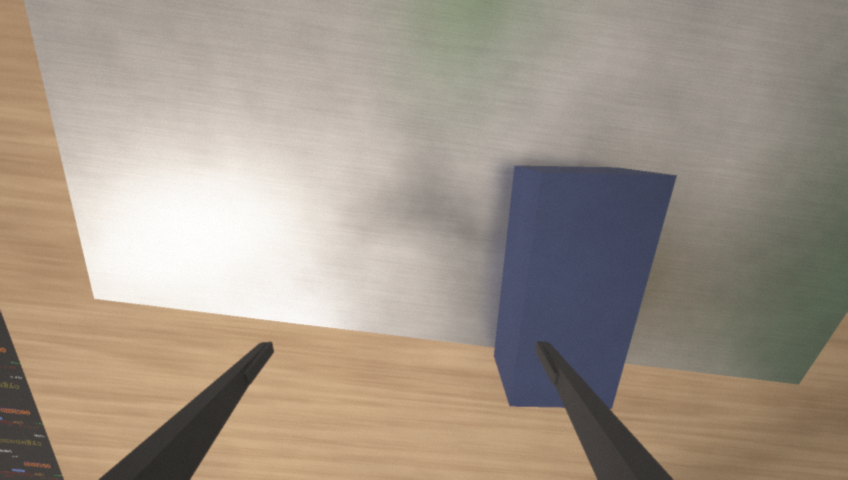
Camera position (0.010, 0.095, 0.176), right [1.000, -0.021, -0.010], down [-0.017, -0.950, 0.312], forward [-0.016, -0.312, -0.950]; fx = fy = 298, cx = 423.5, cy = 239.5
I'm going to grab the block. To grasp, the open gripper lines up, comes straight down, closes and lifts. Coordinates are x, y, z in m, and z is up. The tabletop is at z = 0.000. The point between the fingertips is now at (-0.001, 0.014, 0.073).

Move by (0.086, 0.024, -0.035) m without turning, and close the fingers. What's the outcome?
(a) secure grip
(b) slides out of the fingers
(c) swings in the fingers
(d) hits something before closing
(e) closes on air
a

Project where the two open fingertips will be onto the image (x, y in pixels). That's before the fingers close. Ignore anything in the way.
(469, 259) and (689, 258)

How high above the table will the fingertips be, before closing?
0.037 m
